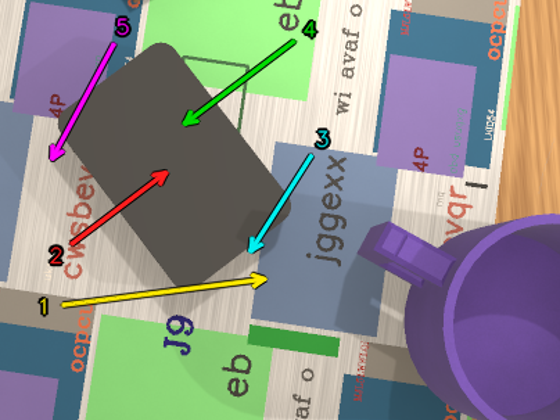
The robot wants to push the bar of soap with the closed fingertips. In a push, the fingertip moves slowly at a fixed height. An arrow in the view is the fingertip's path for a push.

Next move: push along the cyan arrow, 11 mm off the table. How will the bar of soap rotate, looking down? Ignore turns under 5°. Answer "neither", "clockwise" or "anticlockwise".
clockwise
